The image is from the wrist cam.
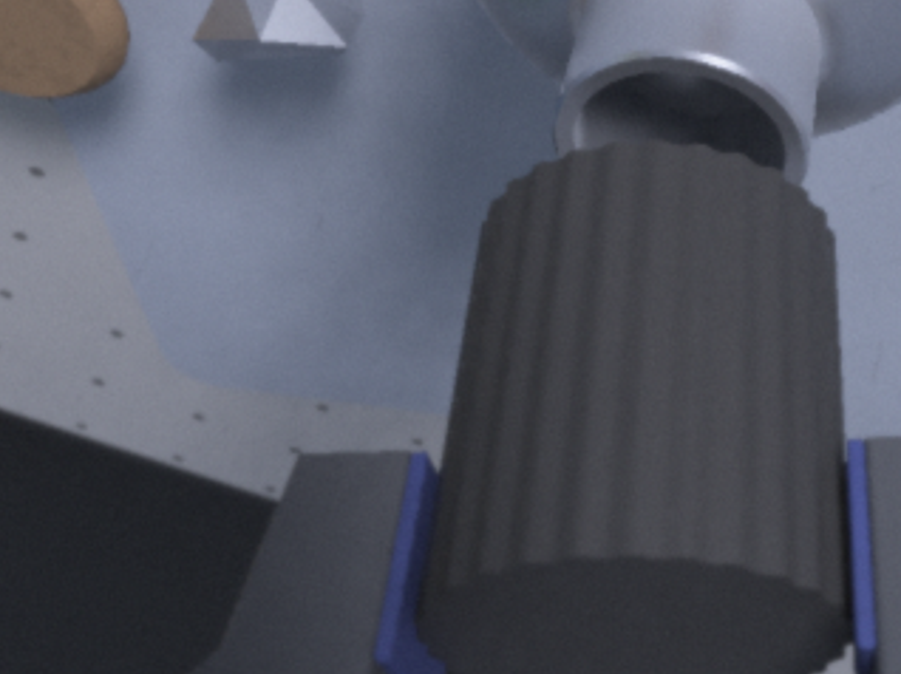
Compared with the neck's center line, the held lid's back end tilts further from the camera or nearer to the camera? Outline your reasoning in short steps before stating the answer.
If it were straight, the held lid would be seen about 51° from end-on
It's seen about 55° from end-on
Its back end leans 55 - 51 = 4° further from the camera, so its leading end points nearer to the camera
So: further
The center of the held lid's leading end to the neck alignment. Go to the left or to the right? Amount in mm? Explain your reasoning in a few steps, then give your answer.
Leading end at (660, 252), neck at (679, 150)
Gap along the axis ≈ 12.1 mm
Pushed straight on, it lands at (680, 150)
Its miss has a component of 0.7 px to the right
Scale that way ≈ 11.08 px/mm
Offset = 0.7 / 11.08 = 0.1 mm
So: left, 0.1 mm
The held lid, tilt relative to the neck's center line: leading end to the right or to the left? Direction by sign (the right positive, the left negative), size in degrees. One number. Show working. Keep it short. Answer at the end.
Leading end at (660, 252)
30 mm back along its center line: (638, 613)
If it were straight, that would be at (591, 595)
The difference has a component of 50.4 px to the right
At about 14.76 px/mm, that's 50.4 / 14.76 = 3.4 mm
Its back end leans asin(3.4 / 30) = 7° that way, so its leading end points to the left
So: -7
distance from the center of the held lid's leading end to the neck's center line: 0.1 mm
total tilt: 8°
